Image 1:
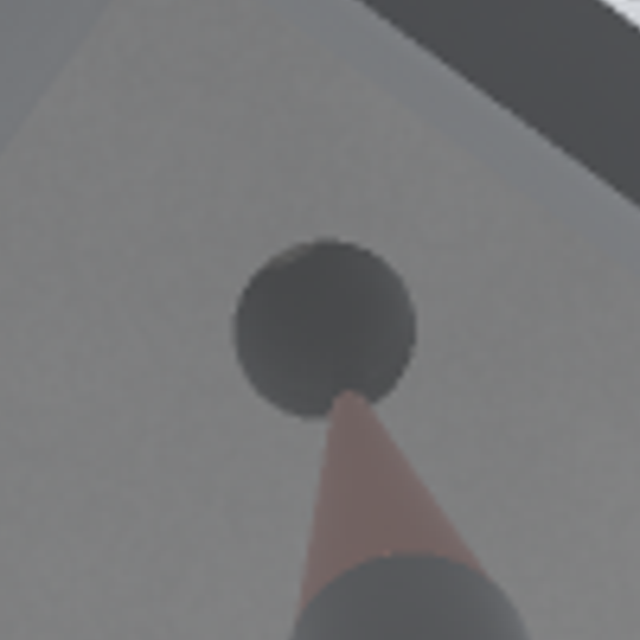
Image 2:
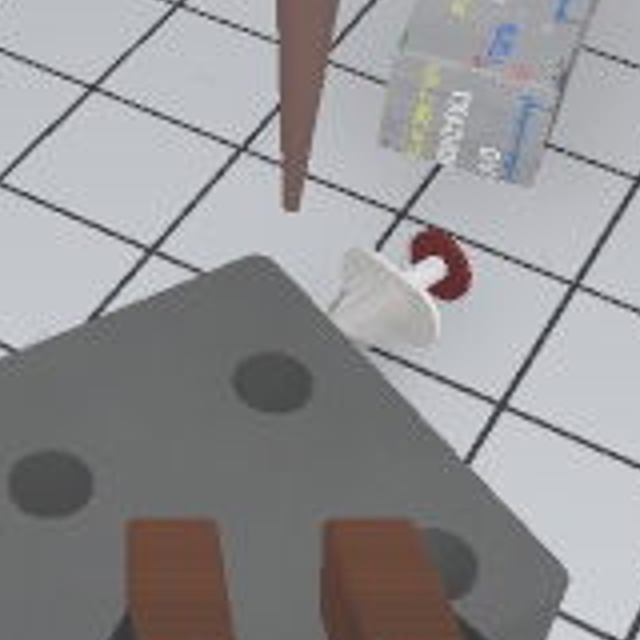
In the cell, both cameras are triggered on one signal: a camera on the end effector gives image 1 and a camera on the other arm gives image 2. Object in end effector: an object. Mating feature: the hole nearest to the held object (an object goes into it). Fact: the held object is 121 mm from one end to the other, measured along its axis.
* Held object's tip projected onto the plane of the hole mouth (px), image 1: (303, 302)
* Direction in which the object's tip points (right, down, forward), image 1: [0.00, -0.27, 0.96]
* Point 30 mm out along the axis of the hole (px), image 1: (377, 449)
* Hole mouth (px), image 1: (324, 330)
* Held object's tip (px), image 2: (291, 207)
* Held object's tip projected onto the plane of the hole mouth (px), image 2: (268, 370)
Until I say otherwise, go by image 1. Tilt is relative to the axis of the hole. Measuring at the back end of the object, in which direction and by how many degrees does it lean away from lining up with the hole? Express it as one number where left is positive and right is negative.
+3°
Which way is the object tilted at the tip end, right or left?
Right
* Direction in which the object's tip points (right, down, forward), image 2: [0.02, 0.69, 0.73]
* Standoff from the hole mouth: 28.4 mm
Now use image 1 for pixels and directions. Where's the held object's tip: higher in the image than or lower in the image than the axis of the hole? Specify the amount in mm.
1.7 mm higher
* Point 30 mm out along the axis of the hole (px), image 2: (298, 209)
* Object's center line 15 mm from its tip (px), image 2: (299, 104)
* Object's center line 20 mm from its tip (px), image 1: (371, 504)
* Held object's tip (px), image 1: (350, 410)
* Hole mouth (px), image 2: (273, 382)
